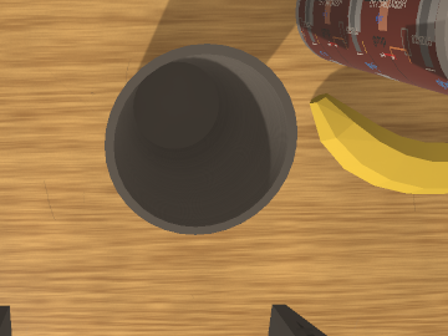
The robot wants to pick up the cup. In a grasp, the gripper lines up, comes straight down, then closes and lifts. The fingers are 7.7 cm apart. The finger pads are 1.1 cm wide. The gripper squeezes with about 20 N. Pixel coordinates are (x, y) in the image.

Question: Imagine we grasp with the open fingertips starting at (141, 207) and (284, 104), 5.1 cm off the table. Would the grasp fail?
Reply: No
